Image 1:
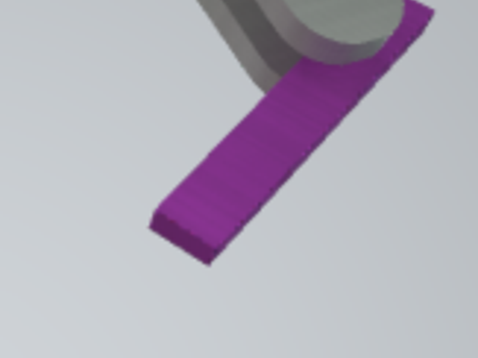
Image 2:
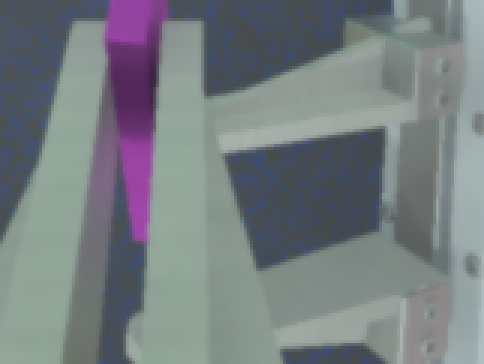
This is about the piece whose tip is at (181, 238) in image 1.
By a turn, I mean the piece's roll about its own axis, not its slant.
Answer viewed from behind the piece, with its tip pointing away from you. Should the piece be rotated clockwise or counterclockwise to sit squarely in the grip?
counterclockwise
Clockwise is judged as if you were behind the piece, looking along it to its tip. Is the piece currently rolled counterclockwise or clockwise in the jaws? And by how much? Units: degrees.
clockwise, 8 deg
